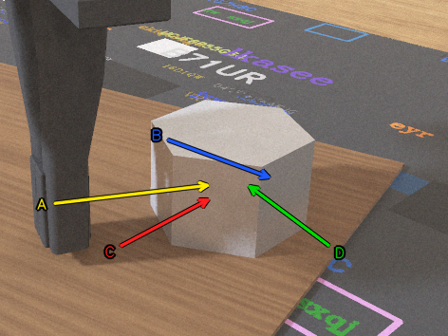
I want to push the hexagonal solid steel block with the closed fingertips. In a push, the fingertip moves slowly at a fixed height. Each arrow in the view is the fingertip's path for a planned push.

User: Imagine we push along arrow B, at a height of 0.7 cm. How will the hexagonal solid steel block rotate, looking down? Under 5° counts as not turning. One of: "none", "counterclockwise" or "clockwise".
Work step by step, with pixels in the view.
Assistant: The push goes from (168, 140) to (268, 177).
In the view, it goes mostly right.
The center of mass is at (228, 173). Projected to the push's height, it's at (227, 195).
The push's line passes above the center of mass.
Pushing right, above the center of mass, turns it clockwise.
Answer: clockwise
